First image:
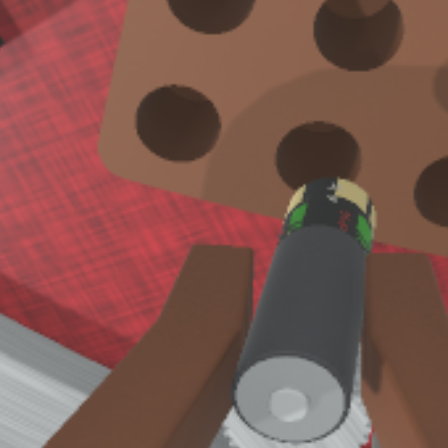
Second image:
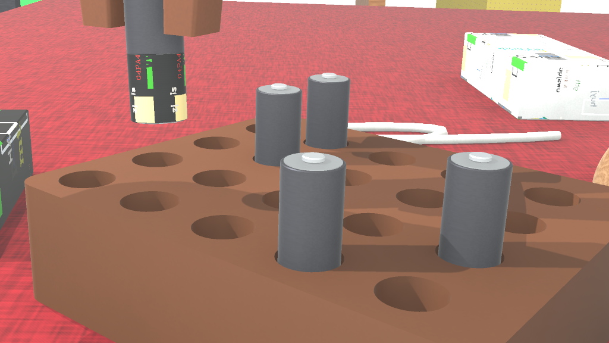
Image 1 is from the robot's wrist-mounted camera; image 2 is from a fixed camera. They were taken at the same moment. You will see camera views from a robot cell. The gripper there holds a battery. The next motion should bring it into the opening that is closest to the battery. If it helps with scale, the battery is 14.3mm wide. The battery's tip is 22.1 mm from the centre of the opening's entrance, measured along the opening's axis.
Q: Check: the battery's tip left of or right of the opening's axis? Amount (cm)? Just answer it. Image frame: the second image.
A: 0.29 cm right
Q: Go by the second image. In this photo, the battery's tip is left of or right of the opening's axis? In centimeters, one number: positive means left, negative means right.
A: -0.29
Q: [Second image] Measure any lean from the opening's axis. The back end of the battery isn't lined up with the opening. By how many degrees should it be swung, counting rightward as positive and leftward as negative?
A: +2°
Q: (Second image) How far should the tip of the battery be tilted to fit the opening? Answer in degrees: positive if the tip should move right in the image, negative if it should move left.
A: -2°
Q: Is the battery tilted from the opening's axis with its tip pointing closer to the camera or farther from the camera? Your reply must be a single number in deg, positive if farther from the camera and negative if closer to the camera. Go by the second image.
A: -6
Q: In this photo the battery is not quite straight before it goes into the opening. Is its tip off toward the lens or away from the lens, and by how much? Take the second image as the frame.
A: Toward the lens, 6°
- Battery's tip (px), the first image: [331, 216]
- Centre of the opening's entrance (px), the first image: [318, 160]
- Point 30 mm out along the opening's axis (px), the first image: [314, 249]
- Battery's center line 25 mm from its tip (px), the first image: [314, 294]
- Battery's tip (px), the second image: [159, 120]
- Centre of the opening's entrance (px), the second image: [150, 201]
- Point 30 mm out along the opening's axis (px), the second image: [146, 89]
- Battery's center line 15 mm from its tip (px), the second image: [156, 61]
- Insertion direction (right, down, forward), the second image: [-0.03, 0.95, 0.31]
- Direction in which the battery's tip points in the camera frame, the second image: [0.01, 0.98, 0.21]
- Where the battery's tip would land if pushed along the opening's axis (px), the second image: [161, 201]
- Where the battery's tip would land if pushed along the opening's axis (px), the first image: [332, 153]
